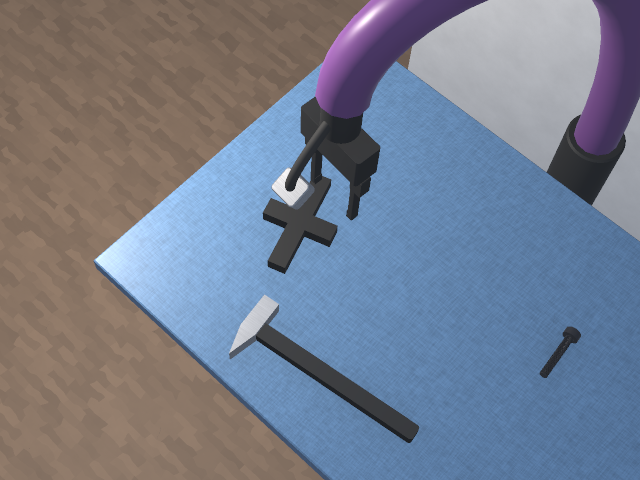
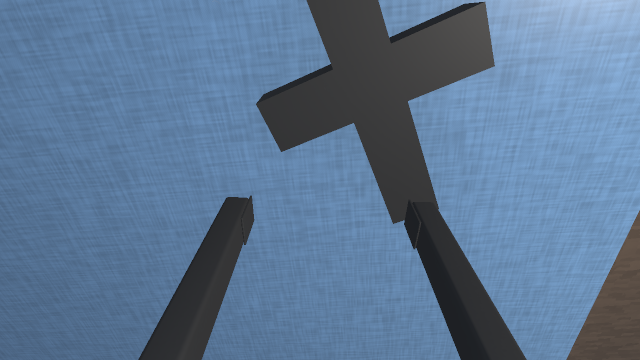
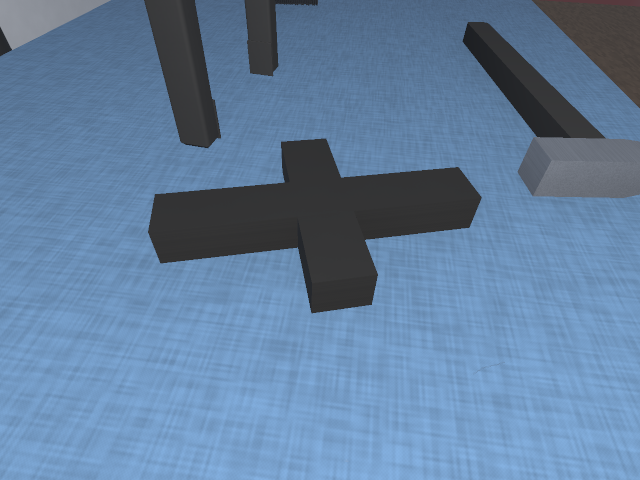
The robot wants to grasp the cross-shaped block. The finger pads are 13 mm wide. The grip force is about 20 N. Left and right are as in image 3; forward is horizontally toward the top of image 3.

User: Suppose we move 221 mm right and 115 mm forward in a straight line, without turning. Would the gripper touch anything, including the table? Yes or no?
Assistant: No
